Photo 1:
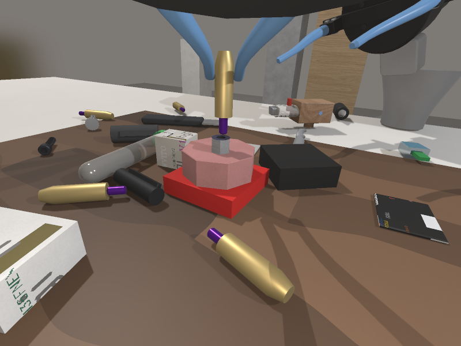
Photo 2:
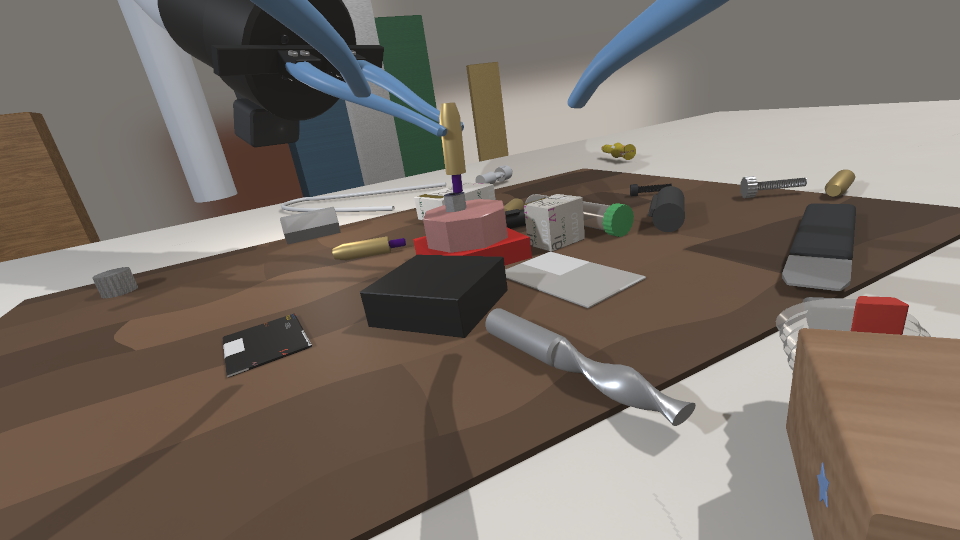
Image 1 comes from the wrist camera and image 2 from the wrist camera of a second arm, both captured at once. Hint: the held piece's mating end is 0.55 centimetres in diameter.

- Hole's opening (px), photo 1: [220, 137]
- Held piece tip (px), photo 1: [223, 133]
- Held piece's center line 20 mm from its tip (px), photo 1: [223, 101]
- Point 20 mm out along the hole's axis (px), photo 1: [221, 105]
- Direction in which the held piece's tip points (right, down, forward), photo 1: [-0.03, 0.92, 0.40]
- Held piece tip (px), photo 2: [458, 192]
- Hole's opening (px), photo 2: [454, 194]
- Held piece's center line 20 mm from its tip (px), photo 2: [454, 156]
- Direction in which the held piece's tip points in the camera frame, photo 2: [0.09, 0.92, 0.37]
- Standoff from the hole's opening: 1.1 mm
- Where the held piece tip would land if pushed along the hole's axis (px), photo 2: [458, 194]
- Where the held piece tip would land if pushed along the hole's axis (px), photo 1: [223, 135]

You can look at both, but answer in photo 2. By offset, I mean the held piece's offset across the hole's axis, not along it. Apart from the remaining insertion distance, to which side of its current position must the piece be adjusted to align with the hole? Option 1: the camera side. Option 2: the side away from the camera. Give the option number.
2

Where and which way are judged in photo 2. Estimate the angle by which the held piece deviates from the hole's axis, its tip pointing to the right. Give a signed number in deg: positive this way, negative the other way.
-2

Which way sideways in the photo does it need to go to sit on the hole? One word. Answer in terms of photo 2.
left

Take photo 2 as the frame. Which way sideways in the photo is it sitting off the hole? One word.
right
